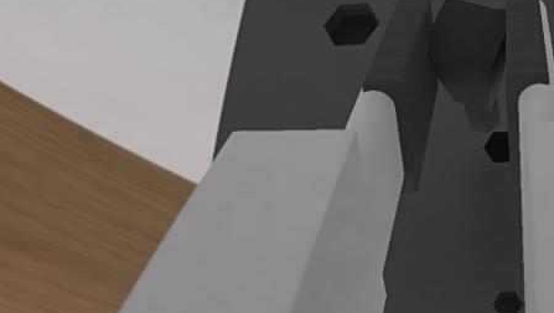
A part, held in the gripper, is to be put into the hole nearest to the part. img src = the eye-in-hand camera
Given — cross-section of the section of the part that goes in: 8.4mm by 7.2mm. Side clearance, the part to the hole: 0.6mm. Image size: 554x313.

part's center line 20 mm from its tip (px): (475, 76)
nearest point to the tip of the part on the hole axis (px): (500, 123)
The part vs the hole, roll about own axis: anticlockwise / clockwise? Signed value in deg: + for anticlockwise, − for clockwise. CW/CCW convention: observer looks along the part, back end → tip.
-22
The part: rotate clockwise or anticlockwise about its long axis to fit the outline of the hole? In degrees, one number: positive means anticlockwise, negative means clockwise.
+22
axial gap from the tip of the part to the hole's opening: 12.2 mm
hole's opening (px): (503, 146)
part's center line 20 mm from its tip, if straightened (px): (477, 72)
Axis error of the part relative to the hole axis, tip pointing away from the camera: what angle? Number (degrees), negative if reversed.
+3
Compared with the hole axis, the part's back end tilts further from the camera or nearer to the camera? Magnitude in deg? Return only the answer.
nearer, 3°
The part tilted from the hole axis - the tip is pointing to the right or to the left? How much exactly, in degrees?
right, 1°
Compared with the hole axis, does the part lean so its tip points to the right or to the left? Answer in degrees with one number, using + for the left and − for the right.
-1
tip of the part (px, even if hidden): (484, 118)
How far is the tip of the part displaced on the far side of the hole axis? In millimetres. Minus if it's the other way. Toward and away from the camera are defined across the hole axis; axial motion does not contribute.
+1.9
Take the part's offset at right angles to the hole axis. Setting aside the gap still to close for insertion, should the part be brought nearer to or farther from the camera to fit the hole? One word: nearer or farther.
nearer
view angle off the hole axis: 26°
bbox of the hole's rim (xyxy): [484, 131, 522, 162]
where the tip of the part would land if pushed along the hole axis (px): (487, 141)
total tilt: 3°
